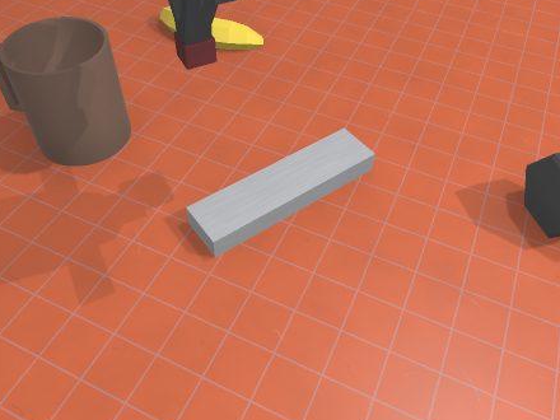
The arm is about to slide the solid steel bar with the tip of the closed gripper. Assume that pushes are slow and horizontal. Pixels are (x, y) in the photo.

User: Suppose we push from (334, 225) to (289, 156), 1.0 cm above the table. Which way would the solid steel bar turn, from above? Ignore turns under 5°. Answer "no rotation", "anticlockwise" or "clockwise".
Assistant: anticlockwise
